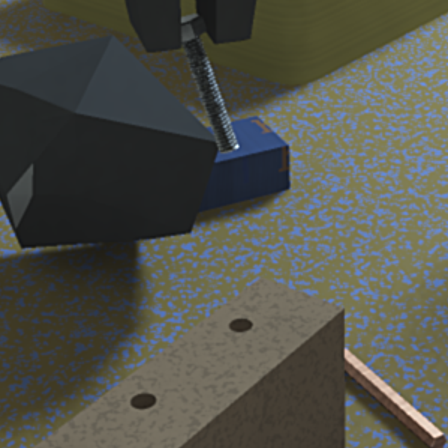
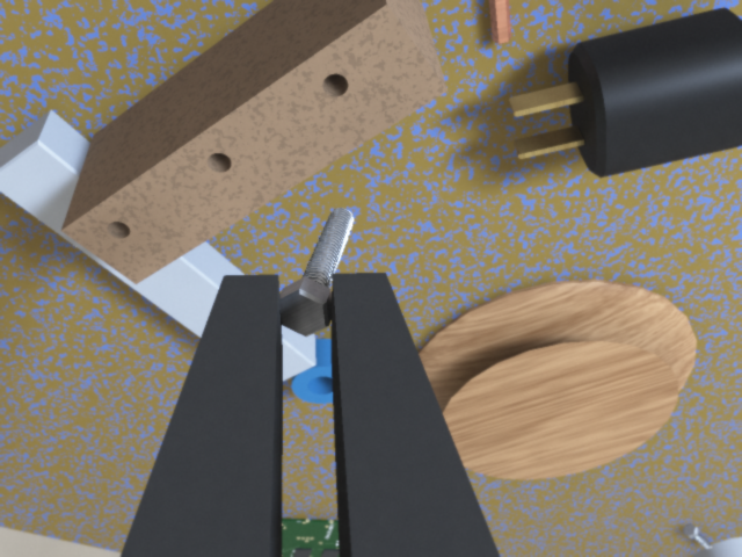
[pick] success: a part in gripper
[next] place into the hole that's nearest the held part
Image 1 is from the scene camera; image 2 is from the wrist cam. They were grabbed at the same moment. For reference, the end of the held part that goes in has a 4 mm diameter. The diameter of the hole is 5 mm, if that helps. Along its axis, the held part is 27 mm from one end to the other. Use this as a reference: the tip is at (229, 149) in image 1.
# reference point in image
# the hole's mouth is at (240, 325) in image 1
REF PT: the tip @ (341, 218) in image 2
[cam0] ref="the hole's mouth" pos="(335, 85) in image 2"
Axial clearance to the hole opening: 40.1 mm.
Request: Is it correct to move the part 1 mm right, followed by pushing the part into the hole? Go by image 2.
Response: No. Swing the part's tail end 12 degrees right and 14 degrees to the far side, pivoting on its tip. Then make that move, and guide it straight in.
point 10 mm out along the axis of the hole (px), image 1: (239, 283)
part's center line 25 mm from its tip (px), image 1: (186, 28)
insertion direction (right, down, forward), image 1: [0.01, 0.91, 0.42]
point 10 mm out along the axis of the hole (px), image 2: (337, 113)
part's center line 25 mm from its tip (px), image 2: (305, 307)
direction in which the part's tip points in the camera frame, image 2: [0.15, -0.51, 0.85]
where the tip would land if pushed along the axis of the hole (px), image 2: (331, 83)
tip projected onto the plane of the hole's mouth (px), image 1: (236, 324)
